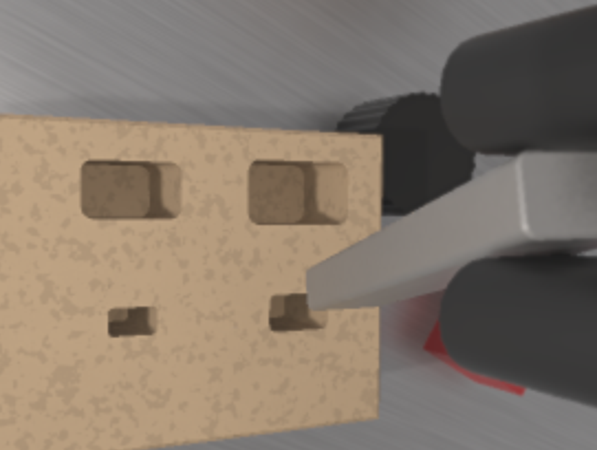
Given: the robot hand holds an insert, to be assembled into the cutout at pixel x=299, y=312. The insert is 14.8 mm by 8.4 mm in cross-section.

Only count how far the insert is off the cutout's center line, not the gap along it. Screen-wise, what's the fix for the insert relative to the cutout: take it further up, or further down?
Take it further down on the screen.
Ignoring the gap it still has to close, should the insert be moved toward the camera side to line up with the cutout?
No
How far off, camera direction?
11 mm too close to the camera.
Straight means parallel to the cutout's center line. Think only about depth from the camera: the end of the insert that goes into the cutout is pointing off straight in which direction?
Away from the camera
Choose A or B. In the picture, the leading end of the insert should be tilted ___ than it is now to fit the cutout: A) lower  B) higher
B
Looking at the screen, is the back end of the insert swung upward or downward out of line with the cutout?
upward
